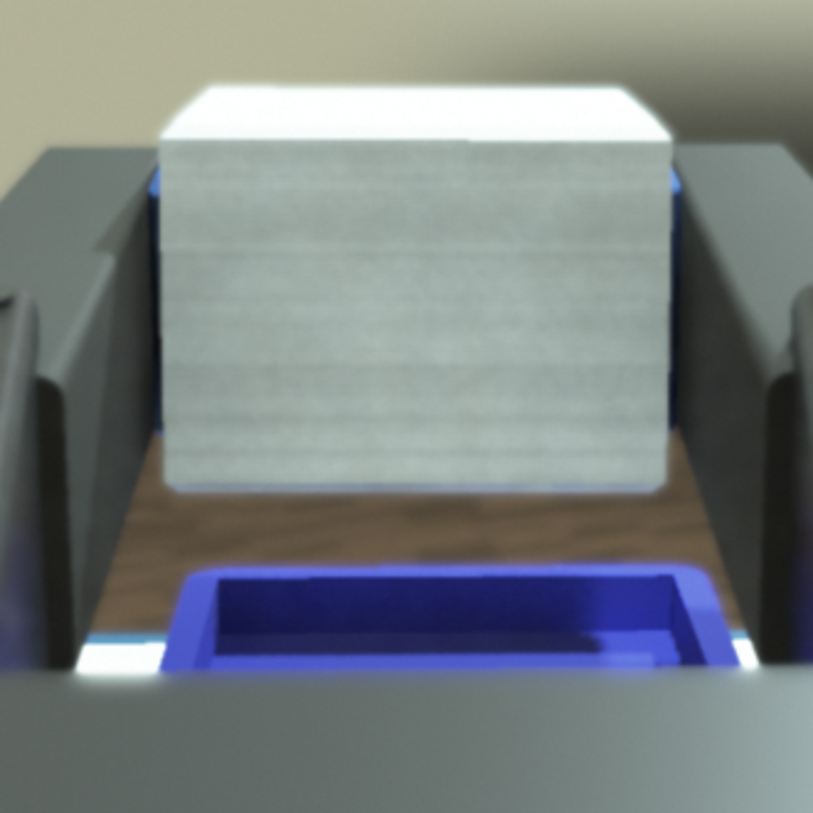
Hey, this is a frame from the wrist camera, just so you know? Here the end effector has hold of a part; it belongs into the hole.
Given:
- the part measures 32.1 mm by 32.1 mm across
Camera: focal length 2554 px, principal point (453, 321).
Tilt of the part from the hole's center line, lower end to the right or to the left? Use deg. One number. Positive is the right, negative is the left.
0
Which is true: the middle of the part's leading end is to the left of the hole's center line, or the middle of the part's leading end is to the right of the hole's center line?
Left
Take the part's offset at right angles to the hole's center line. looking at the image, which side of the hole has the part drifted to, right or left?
left
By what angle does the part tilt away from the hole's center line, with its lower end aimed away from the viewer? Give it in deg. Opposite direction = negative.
-1
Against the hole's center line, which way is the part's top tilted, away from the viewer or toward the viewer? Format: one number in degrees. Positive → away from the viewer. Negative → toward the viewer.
1
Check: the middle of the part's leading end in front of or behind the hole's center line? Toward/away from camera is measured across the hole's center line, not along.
In front
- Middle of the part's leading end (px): (415, 443)
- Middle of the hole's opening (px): (449, 642)
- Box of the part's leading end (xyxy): [178, 402, 652, 492]
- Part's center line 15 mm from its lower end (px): (415, 231)
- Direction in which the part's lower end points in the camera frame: [0.00, 0.99, 0.16]
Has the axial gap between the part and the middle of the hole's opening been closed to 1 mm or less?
No
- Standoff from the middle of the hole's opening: 16 mm
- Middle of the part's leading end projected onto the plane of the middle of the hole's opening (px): (416, 657)
